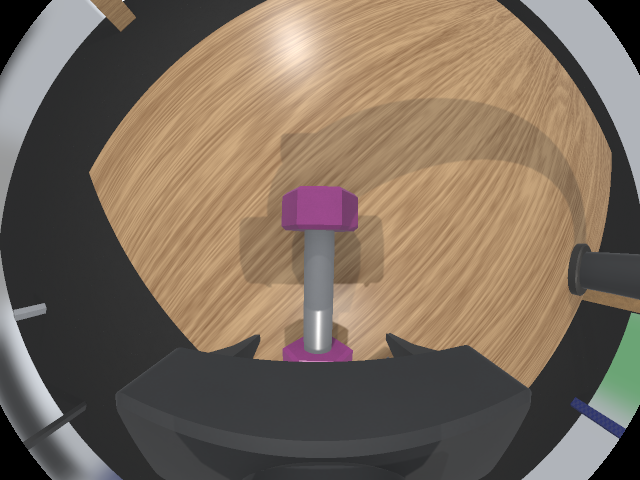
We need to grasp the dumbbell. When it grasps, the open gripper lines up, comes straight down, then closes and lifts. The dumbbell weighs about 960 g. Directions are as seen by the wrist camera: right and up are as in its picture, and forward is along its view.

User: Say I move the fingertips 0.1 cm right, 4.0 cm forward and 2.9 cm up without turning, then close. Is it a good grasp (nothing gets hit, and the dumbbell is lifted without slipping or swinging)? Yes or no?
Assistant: Yes

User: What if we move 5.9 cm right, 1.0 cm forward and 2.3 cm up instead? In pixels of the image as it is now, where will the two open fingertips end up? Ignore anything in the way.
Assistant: [346, 302] and [454, 294]

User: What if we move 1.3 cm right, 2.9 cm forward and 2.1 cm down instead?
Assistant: [285, 346] and [388, 343]
